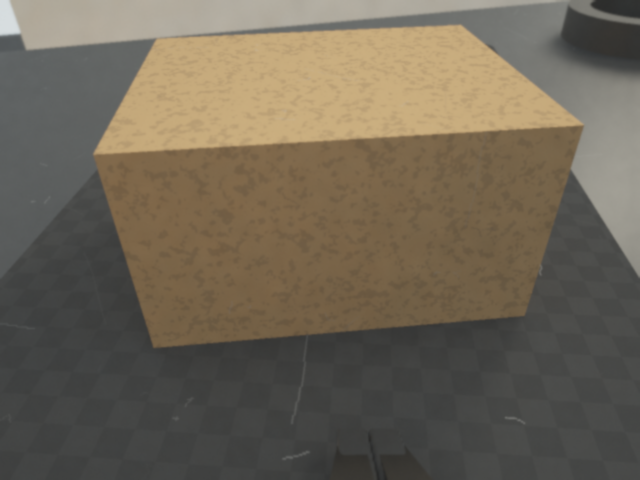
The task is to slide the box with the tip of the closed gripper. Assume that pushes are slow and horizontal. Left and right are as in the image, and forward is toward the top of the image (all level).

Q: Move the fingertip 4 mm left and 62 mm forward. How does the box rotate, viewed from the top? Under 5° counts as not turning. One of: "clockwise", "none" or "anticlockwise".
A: none

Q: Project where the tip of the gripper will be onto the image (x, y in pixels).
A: [343, 278]
